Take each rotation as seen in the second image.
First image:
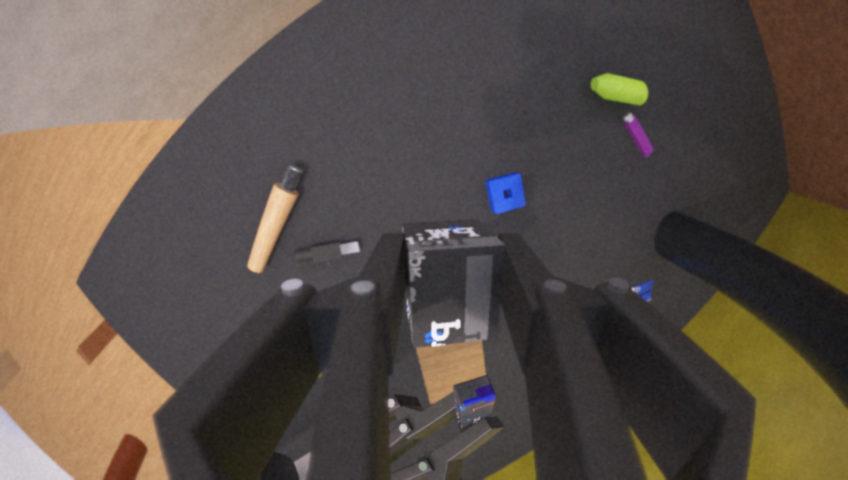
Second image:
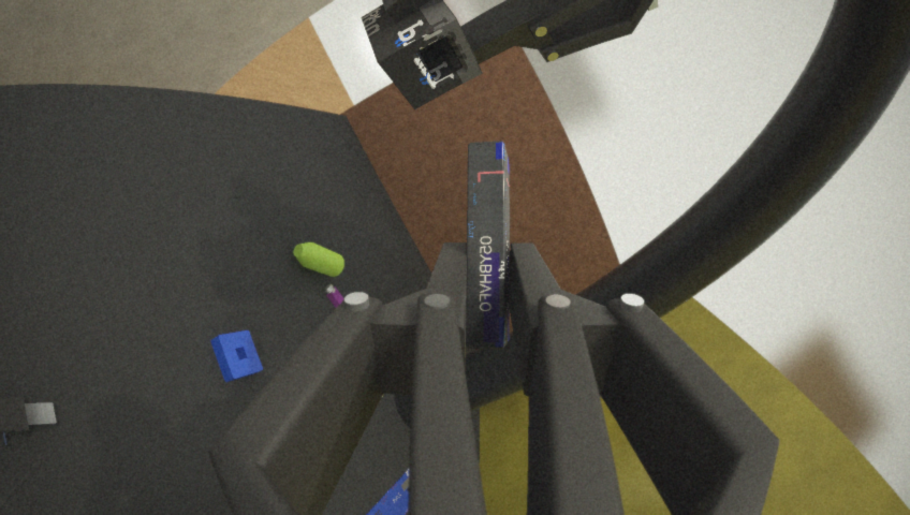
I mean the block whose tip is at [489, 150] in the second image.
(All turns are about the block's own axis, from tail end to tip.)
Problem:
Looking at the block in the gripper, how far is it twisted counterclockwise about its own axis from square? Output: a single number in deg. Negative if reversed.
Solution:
11
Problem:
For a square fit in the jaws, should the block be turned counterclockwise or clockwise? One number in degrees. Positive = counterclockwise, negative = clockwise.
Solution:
-11
